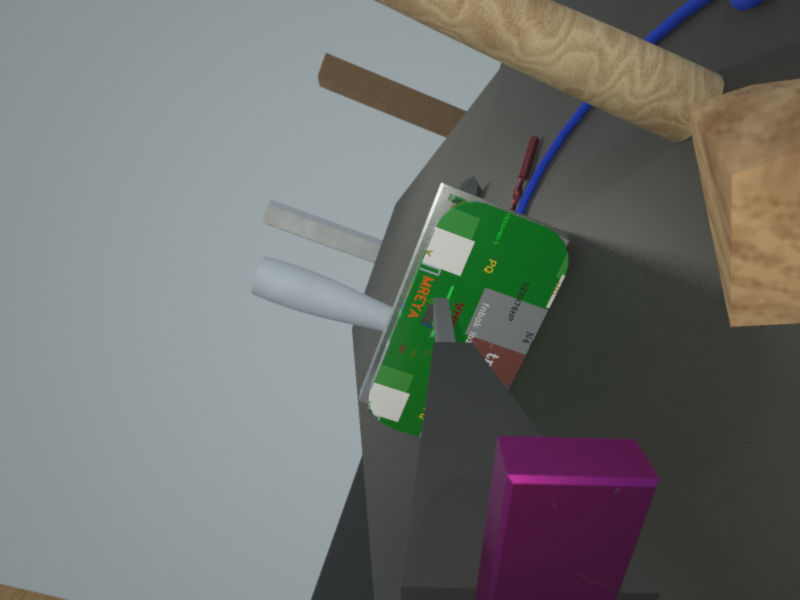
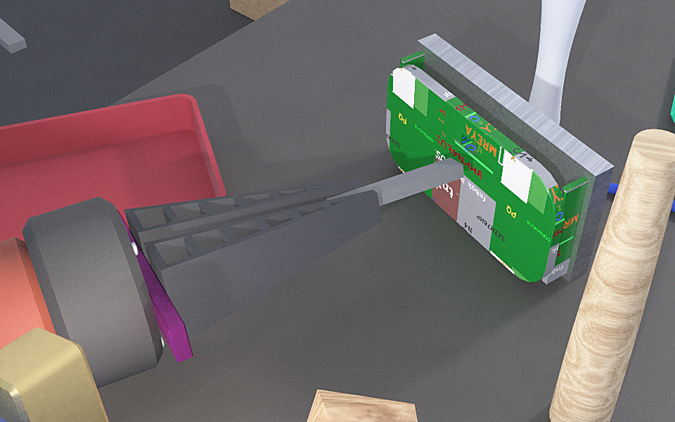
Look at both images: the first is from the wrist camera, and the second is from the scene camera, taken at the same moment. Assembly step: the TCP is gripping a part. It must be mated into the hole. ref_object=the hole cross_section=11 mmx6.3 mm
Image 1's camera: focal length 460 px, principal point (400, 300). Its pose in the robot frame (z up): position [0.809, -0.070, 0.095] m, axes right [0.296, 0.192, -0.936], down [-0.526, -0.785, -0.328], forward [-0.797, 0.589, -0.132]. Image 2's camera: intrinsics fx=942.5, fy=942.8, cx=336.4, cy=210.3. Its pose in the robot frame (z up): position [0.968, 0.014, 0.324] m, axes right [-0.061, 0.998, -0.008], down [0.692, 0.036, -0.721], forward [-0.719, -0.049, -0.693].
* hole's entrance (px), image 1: (430, 316)
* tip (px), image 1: (440, 309)
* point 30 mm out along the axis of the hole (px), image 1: (437, 341)
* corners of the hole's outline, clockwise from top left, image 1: (428, 303), (441, 307), (432, 328), (419, 324)
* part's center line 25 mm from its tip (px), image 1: (444, 339)
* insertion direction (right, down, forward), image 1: [-0.03, -0.31, 0.95]
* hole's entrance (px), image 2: (469, 145)
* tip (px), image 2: (457, 167)
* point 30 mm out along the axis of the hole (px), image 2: (415, 170)
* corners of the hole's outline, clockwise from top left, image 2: (461, 133), (477, 146), (476, 157), (460, 144)
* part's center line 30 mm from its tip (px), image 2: (396, 187)
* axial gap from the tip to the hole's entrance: 13.9 mm
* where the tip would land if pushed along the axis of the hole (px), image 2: (481, 155)
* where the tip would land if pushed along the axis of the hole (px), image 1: (437, 299)
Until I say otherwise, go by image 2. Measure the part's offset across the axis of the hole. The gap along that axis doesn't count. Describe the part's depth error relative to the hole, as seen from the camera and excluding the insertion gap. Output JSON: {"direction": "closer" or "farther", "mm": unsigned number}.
{"direction": "closer", "mm": 5.7}
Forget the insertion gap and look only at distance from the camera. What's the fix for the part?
Move it away from the camera.
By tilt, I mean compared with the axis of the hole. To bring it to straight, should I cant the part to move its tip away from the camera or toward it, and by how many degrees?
Tip away from the camera, 6°
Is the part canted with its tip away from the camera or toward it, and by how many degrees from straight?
Tip toward the camera, 6°
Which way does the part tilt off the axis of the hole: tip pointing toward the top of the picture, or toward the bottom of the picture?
down
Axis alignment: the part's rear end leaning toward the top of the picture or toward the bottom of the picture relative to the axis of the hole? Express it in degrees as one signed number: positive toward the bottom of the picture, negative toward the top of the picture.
-6
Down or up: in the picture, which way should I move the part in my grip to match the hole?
up
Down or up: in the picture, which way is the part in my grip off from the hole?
down
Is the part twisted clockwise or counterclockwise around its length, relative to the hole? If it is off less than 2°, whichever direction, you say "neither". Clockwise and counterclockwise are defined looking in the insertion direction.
counterclockwise
